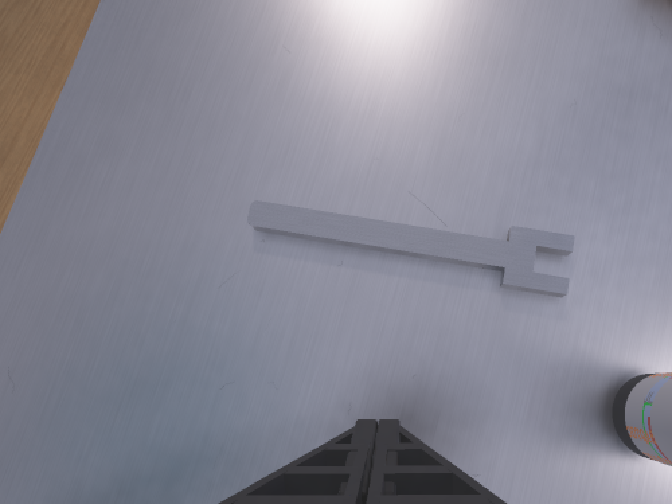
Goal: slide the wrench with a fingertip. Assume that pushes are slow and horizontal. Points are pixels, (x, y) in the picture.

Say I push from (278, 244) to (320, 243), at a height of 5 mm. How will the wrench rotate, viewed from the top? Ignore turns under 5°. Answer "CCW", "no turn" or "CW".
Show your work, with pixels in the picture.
In the picture, it goes mostly right.
The center of mass is at (421, 242).
The push's line passes through the center of mass.
Pushing right, through the center of mass, slides it with almost no turn.
Answer: no turn
